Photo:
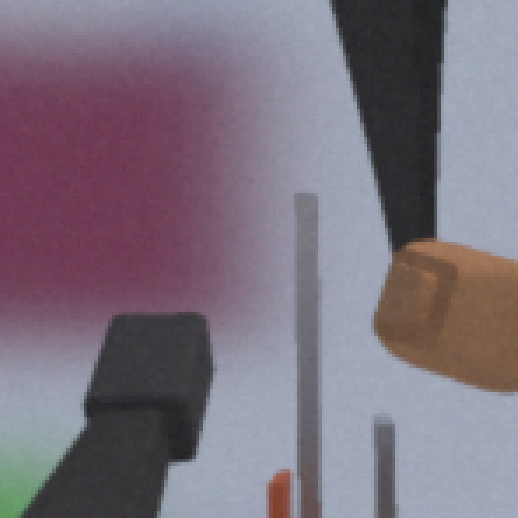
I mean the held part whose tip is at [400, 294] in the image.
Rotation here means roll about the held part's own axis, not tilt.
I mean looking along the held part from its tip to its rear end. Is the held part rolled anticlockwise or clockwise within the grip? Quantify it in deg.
clockwise, 18.1 degrees
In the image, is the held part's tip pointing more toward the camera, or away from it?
toward
